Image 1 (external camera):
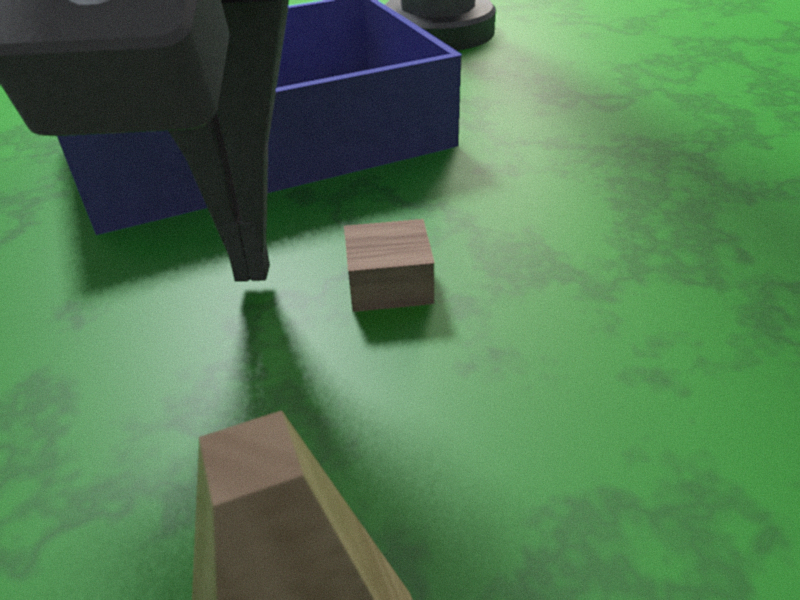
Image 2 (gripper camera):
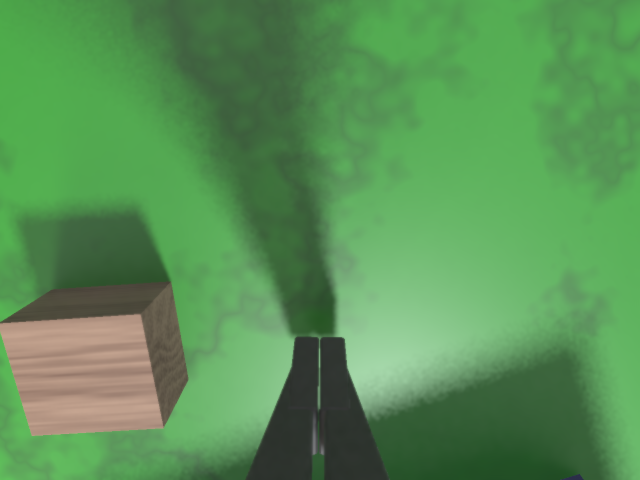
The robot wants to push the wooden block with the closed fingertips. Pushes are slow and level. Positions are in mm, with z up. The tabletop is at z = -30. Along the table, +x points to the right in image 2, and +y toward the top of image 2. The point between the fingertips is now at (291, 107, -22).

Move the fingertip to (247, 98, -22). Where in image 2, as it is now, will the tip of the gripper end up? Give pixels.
(159, 384)

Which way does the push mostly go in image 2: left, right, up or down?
left

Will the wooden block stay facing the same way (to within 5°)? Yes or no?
No

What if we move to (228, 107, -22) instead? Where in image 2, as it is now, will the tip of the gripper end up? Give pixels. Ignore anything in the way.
(87, 355)

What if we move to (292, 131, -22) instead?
(324, 271)

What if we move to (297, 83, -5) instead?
(342, 479)

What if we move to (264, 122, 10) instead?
(172, 374)
